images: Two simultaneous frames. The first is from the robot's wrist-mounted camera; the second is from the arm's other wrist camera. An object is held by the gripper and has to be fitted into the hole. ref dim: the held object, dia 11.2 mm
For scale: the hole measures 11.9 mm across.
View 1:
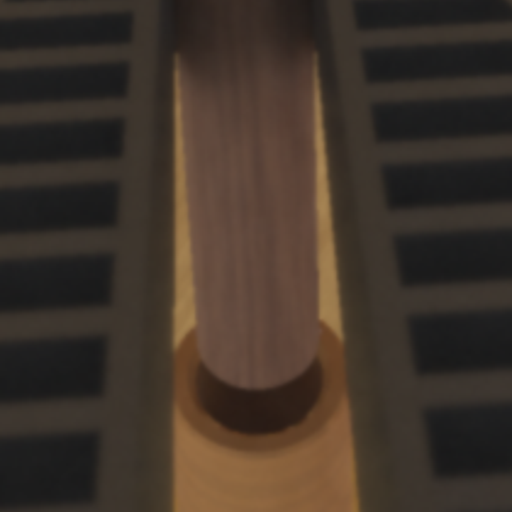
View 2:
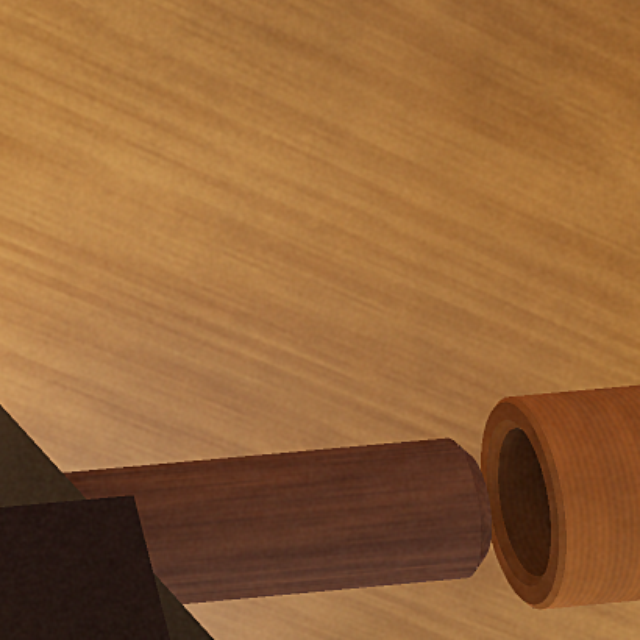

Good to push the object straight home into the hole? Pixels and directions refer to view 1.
Yes. It's lined up and straight, so guide it straight in.
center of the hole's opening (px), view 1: [259, 372]
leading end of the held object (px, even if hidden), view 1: [259, 345]
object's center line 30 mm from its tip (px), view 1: [247, 93]
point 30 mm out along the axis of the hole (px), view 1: [247, 127]
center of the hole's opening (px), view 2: [517, 502]
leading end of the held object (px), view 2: [472, 505]
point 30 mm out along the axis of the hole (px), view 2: [147, 536]
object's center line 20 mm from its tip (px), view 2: [225, 528]
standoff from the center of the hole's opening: 3.7 mm
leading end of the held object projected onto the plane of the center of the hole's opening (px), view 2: [517, 501]
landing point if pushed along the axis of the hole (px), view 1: [260, 373]

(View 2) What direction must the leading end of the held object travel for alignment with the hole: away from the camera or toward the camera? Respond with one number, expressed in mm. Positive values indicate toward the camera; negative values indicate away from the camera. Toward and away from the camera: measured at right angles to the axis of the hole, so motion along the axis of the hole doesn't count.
-0.1
